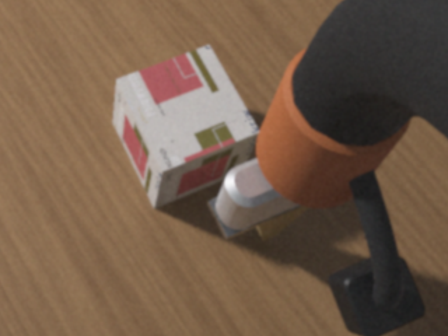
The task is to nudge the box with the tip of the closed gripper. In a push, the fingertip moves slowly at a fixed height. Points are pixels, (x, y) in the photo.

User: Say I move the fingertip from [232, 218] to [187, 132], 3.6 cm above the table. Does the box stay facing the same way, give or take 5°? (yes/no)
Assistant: yes
